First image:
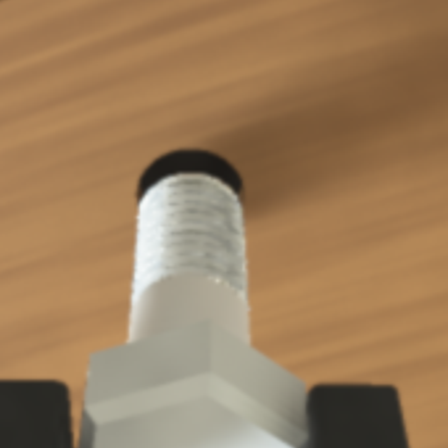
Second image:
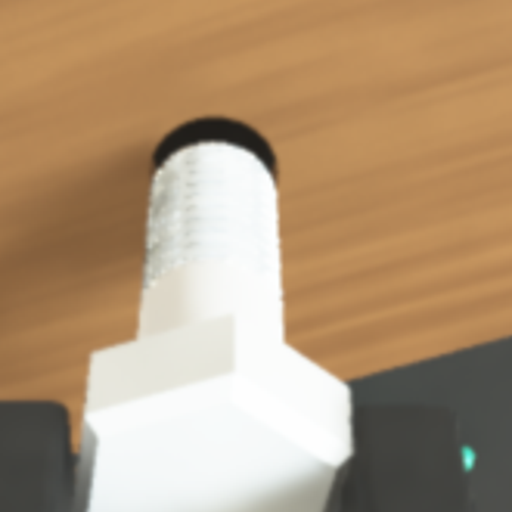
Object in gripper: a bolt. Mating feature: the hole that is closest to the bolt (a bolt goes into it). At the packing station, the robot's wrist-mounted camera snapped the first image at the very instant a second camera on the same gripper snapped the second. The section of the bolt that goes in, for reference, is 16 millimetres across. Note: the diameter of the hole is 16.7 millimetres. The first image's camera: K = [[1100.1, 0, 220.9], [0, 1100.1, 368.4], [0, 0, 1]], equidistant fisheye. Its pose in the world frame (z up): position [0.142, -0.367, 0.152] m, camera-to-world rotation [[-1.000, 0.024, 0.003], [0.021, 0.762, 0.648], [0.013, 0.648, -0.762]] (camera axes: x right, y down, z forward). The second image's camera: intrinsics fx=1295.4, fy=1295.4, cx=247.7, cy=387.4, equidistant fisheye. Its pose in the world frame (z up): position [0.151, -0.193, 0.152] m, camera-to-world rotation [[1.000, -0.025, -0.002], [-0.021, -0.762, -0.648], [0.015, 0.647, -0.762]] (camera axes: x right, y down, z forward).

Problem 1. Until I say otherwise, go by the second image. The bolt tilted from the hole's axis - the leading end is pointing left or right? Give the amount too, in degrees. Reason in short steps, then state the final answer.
Leading end at (212, 194)
50 mm back along its center line: (208, 472)
If it were straight, that would be at (209, 472)
The difference has a component of 0.4 px left
At about 10.47 px/mm, that's 0.4 / 10.47 = 0.0 mm
Its tail end leans asin(0.0 / 50) = 0° that way
So: 0°
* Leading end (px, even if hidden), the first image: (191, 216)
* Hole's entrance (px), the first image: (190, 195)
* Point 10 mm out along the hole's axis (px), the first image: (189, 231)
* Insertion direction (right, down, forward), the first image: [-0.01, -0.65, 0.76]
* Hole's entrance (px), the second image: (214, 172)
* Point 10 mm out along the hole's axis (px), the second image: (213, 214)
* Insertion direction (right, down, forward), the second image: [-0.01, -0.65, 0.76]
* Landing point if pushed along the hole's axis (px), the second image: (212, 171)
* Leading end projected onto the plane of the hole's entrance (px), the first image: (191, 196)
